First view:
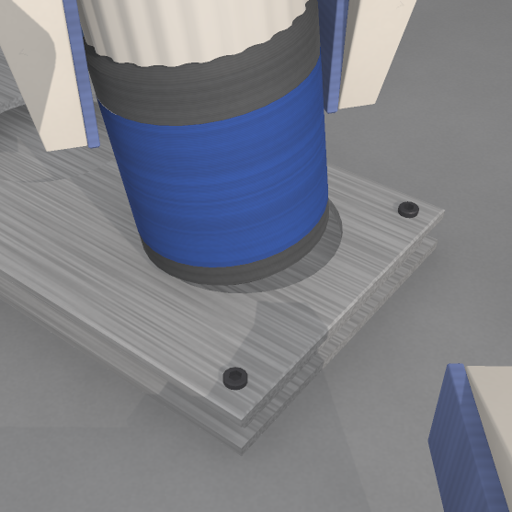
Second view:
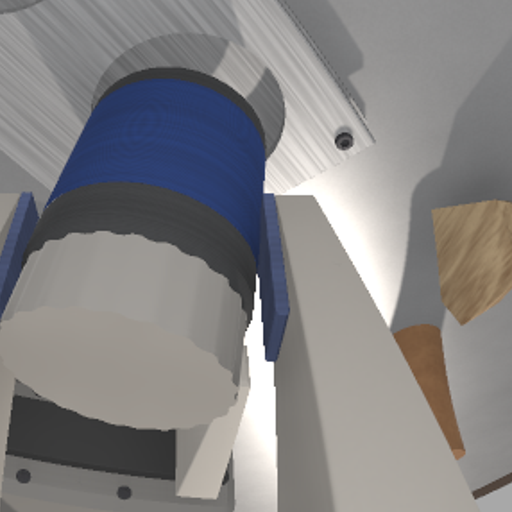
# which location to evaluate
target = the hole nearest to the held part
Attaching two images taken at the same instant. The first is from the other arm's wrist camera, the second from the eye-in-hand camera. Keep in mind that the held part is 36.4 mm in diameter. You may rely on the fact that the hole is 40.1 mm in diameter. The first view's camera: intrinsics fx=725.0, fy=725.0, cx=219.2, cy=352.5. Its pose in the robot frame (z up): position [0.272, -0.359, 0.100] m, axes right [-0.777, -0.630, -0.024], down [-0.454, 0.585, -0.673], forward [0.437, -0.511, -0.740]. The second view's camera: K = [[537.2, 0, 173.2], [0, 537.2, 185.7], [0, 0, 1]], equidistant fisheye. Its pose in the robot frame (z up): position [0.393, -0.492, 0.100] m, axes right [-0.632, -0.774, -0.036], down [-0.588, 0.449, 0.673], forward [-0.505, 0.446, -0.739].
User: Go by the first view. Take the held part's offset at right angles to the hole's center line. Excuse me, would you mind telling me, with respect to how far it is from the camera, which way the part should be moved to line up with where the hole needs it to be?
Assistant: Farther from the camera

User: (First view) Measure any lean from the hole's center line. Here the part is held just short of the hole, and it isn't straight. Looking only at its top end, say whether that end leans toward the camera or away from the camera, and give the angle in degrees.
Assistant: Toward the camera, 2°

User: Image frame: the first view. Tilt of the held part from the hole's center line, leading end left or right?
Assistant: Right

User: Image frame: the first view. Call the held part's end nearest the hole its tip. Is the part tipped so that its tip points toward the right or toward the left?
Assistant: Its tip points toward the right.
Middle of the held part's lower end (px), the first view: [234, 226]
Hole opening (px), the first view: [241, 224]
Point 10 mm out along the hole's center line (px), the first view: [241, 182]
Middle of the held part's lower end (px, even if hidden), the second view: [177, 139]
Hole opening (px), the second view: [188, 120]
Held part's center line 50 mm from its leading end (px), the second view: [120, 352]
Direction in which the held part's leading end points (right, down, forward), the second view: [0.17, -0.66, 0.73]
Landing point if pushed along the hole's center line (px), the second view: [178, 132]
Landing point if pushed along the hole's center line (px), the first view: [235, 236]

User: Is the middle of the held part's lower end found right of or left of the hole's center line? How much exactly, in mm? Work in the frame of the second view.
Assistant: Left, 2.0 mm
